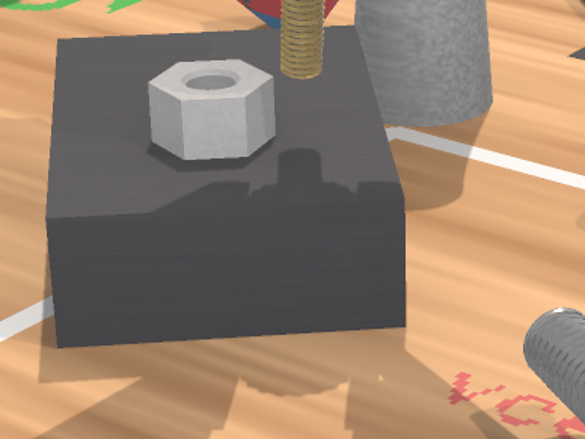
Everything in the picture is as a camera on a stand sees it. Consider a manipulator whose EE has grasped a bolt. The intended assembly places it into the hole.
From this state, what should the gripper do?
Swing the bolt's upper end 3° left and 10° away from the camera, pivoting on its tip. Shift the bolt 10.5 mm left and 1.9 mm away from the camera. Then slide it straight in.

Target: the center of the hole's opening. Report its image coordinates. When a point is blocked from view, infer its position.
[210, 79]

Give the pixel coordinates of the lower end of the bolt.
[301, 69]

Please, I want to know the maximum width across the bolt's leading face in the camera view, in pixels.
42

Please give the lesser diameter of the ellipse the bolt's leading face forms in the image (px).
21

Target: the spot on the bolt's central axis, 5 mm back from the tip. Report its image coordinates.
[302, 31]

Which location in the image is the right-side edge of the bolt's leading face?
[322, 69]

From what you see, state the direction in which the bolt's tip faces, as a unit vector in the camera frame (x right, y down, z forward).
[-0.06, 0.80, 0.60]

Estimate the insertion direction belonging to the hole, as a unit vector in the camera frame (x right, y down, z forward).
[0.01, 0.89, 0.46]

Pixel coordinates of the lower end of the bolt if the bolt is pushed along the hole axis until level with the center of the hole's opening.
[301, 82]

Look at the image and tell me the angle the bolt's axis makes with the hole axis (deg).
10
